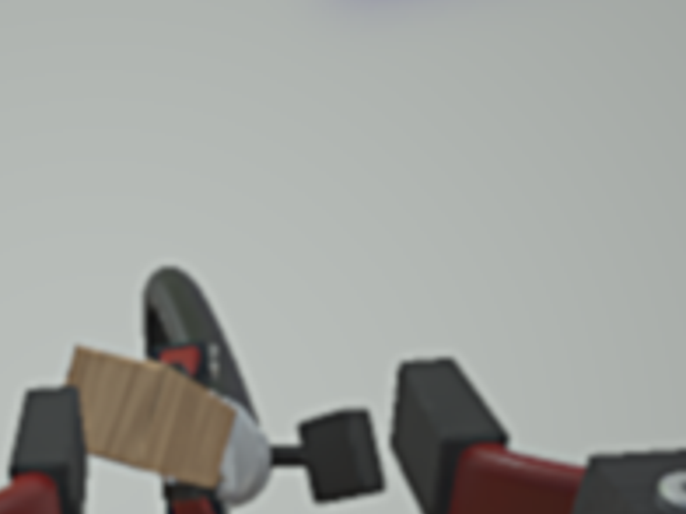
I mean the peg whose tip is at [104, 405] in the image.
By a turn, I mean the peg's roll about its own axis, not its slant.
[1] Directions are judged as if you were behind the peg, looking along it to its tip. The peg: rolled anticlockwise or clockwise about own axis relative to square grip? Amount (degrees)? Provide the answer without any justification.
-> 22.5 degrees anticlockwise
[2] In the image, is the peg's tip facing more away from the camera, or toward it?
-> Toward
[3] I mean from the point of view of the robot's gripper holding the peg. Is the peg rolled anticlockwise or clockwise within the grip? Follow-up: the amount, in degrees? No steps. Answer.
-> 22.5 degrees anticlockwise
